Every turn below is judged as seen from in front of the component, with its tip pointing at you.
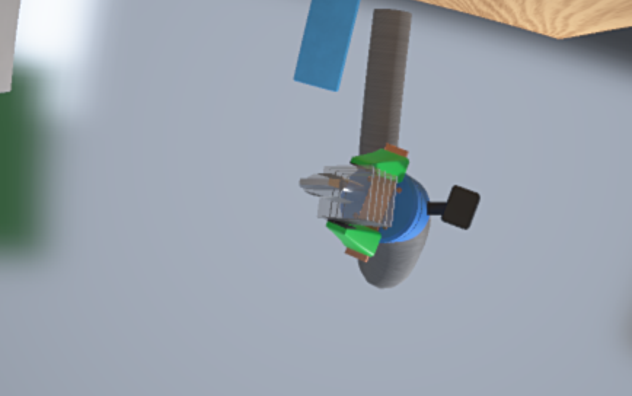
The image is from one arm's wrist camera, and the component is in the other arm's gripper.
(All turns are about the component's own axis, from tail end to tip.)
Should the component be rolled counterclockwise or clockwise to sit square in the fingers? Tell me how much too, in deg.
17 degrees clockwise

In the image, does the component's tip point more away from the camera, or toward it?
Toward

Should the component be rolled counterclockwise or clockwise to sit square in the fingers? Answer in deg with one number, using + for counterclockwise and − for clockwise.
-17
